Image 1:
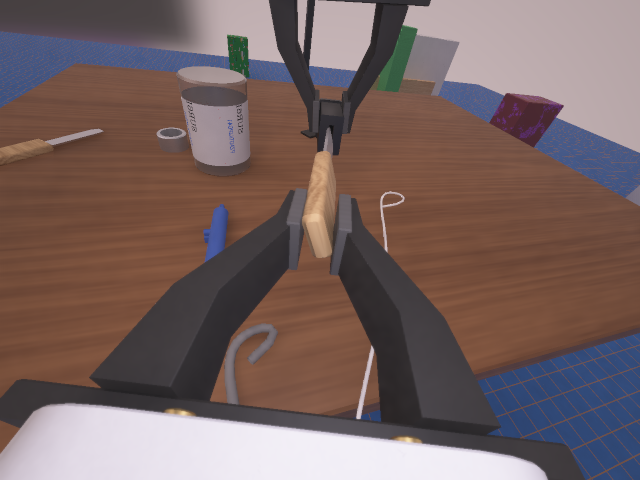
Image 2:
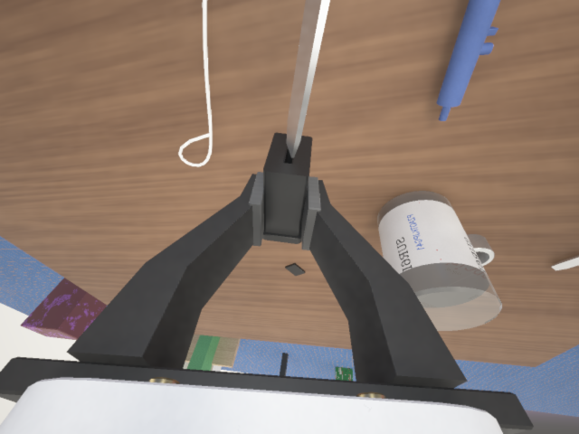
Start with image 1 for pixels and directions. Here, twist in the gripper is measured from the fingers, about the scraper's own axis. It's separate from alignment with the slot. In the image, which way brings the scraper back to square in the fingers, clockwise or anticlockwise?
clockwise
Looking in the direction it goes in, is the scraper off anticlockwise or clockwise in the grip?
anticlockwise
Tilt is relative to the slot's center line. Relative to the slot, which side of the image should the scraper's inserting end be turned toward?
Left
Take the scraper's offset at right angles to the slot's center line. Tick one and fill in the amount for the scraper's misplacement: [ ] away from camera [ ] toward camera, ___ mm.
Toward camera, 2.0 mm
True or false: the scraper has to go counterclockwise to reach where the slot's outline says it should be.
False.
